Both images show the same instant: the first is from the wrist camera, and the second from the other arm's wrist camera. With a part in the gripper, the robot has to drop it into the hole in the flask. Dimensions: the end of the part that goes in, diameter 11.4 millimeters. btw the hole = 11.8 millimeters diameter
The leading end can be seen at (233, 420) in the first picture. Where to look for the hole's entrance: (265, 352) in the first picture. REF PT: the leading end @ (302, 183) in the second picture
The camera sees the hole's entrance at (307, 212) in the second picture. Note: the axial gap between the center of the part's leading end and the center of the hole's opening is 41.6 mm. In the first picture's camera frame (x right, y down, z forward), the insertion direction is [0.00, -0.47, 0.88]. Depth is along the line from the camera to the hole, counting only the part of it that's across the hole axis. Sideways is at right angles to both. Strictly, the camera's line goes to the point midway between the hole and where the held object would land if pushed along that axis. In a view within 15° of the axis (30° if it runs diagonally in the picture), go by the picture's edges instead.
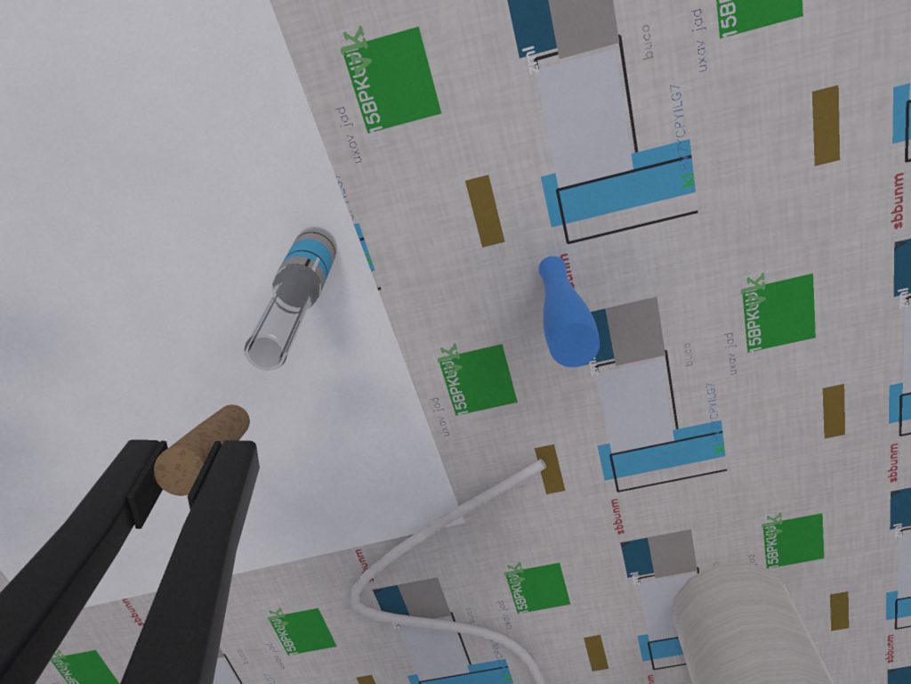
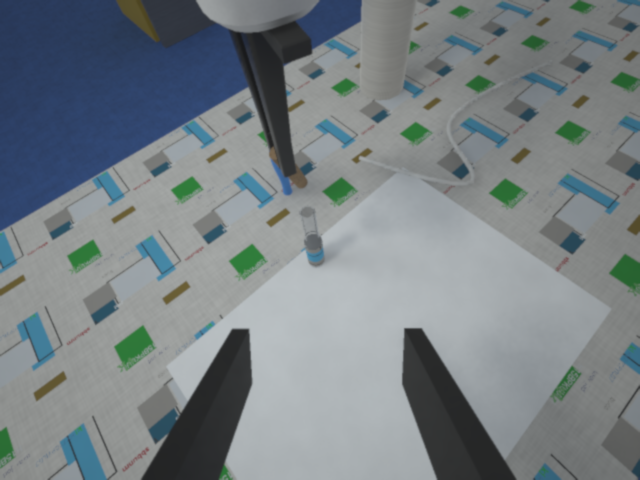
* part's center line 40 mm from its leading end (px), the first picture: (185, 466)
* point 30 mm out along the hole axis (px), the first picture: (243, 399)
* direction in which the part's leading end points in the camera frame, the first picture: [-0.01, -0.17, 0.99]
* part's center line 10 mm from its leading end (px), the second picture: (296, 176)
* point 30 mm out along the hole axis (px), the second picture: (303, 192)
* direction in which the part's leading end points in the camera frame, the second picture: [0.35, 0.34, 0.87]
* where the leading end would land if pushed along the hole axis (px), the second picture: (307, 211)
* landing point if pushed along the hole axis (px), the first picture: (265, 353)
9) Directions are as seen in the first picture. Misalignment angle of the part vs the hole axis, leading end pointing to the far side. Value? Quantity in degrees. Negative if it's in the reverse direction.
+16.4
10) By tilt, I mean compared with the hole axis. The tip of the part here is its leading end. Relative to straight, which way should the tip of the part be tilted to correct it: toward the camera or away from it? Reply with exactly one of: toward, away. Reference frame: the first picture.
toward
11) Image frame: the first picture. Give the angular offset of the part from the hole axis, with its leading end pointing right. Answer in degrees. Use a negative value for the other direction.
+7.9
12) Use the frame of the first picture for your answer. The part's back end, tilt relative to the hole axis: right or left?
left
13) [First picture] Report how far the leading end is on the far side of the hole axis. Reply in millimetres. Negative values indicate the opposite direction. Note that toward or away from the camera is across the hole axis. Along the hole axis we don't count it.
+0.1
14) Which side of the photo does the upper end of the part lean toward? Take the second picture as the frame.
The left.
